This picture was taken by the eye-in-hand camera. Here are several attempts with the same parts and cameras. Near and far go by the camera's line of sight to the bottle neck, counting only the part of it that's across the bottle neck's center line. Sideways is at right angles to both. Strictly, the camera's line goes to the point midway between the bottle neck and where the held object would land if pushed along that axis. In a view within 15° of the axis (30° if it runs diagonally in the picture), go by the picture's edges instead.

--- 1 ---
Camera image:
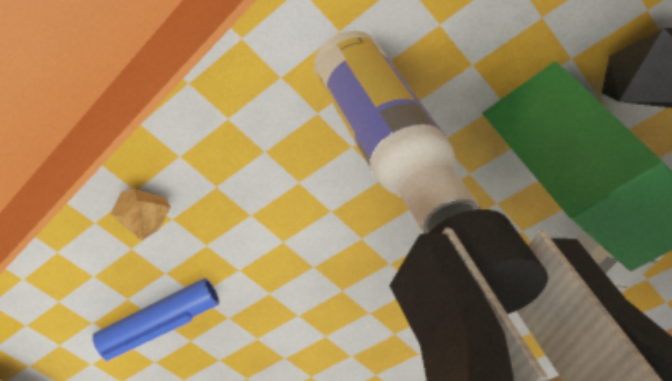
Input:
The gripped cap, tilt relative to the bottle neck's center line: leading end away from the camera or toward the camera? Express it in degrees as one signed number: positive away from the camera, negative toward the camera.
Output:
0

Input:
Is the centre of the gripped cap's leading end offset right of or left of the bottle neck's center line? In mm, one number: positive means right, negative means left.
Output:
0

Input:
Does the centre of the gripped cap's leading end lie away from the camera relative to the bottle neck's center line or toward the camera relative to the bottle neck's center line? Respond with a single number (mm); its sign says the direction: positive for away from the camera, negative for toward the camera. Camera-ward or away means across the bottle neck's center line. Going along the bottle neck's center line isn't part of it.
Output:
0
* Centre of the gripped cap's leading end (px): (464, 239)

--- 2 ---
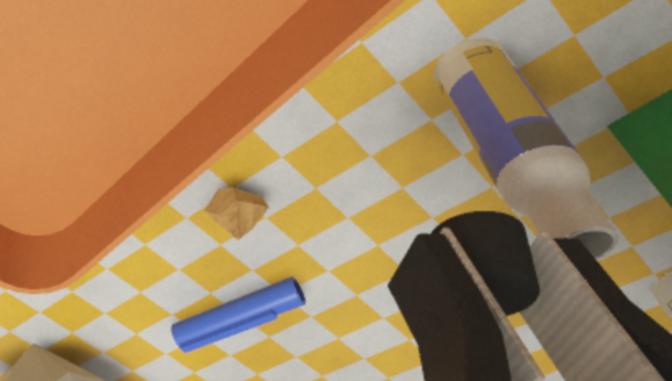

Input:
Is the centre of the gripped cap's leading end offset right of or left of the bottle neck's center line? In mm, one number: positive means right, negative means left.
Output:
-16

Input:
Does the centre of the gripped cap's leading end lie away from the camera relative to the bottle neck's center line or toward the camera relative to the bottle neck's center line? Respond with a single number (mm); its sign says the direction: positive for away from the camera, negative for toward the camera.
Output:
-19
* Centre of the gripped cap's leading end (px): (475, 237)

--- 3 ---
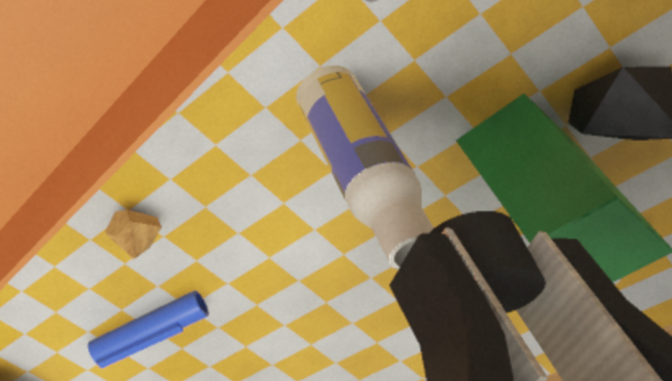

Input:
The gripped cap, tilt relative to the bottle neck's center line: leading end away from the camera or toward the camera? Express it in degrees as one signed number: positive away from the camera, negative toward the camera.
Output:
-5

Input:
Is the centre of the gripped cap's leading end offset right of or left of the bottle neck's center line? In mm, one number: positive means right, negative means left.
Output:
10

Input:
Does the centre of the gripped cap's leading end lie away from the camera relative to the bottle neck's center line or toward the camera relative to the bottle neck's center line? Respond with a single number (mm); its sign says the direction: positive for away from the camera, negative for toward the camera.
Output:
-11
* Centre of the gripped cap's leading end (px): (465, 237)

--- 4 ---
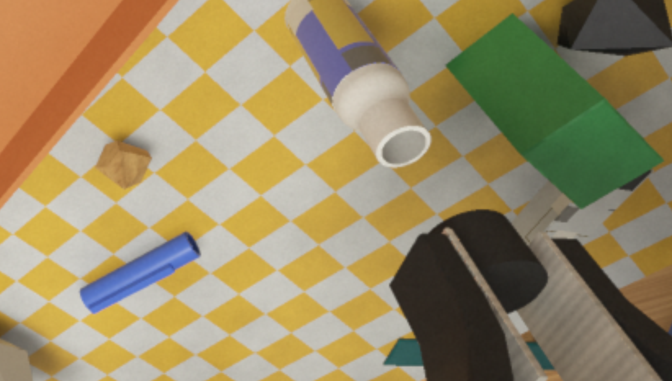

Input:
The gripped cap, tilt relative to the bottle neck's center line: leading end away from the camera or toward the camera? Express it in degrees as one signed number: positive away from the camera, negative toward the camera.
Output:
-1

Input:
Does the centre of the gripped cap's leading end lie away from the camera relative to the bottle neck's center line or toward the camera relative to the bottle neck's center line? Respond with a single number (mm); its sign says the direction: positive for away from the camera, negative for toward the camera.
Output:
6
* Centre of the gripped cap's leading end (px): (463, 239)

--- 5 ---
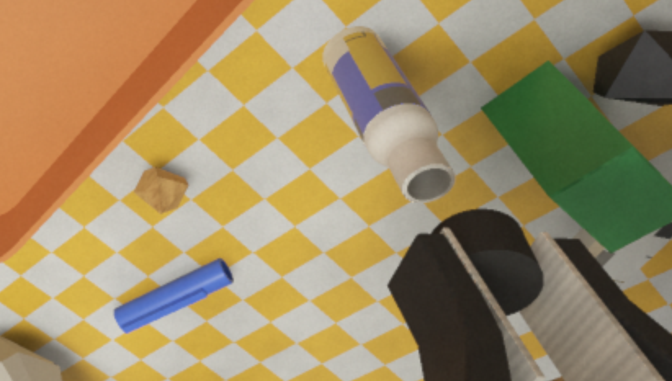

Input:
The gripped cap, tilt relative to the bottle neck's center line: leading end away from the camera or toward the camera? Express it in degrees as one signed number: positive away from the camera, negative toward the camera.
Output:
11

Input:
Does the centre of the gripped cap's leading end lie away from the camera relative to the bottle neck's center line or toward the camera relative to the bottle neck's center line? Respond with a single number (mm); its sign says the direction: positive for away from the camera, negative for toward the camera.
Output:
-6
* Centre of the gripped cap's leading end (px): (473, 242)

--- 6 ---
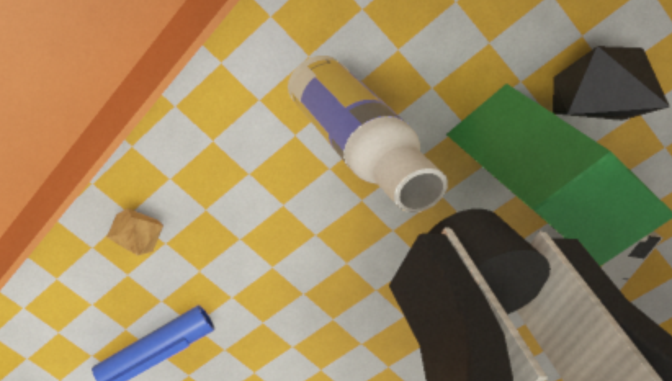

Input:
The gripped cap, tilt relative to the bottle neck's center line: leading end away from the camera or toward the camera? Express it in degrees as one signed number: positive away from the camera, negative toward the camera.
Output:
-4

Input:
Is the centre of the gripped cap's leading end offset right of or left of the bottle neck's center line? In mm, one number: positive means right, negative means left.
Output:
-1
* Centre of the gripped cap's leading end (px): (459, 242)

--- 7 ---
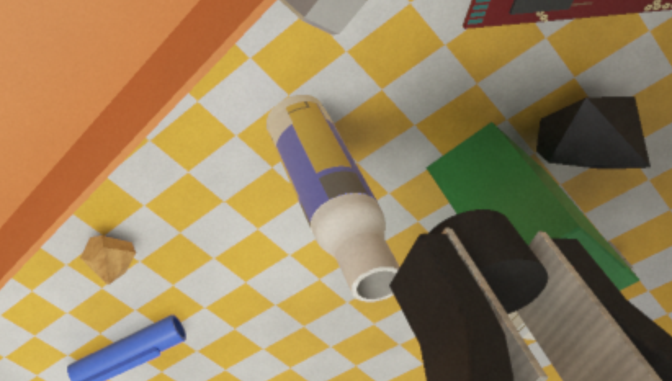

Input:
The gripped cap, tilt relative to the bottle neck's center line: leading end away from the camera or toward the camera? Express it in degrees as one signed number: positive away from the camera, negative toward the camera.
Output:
0

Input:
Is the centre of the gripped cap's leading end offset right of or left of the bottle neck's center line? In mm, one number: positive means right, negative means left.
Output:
19

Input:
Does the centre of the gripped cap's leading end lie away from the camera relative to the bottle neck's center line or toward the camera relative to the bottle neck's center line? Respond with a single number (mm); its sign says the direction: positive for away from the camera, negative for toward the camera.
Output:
-10
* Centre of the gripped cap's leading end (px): (463, 239)

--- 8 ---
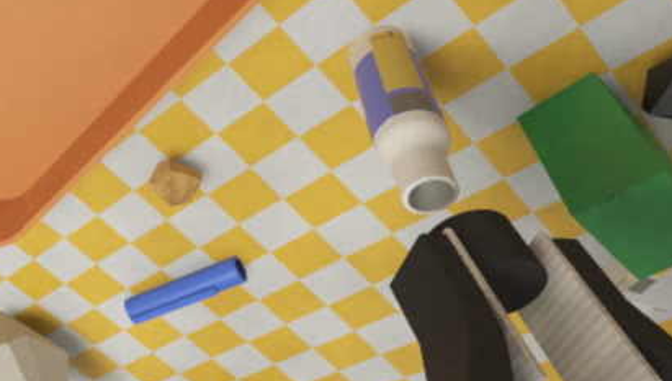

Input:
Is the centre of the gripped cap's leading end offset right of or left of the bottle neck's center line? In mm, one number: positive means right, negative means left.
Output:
3

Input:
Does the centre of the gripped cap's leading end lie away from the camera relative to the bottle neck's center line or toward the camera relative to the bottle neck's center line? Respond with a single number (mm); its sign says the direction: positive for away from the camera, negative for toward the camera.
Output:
-4
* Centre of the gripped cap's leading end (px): (464, 239)
